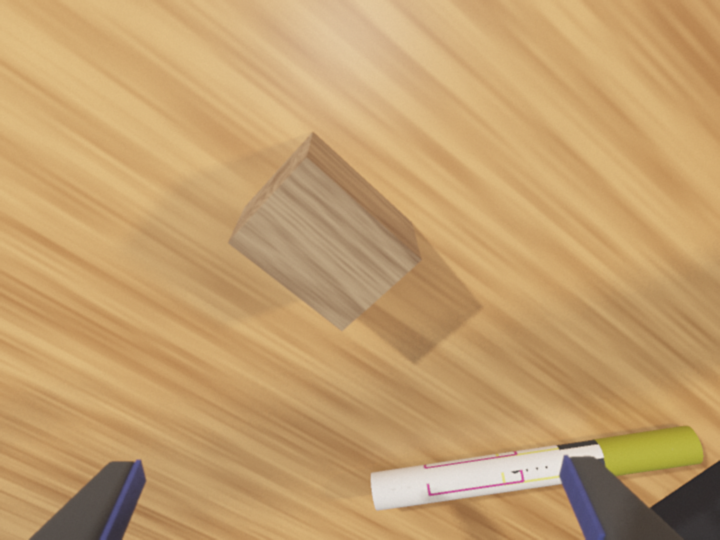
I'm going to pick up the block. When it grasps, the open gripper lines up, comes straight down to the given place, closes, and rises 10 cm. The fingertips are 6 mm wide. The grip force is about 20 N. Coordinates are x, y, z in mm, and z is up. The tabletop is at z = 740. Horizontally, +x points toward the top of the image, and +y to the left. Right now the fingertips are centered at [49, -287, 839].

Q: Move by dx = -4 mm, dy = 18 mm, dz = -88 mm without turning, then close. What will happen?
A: It slips out as the fingers close.

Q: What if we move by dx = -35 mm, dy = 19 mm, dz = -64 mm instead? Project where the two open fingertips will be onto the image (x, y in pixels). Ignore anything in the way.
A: [169, 395] and [425, 393]

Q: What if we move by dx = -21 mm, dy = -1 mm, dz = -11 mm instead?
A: [179, 494] and [535, 490]
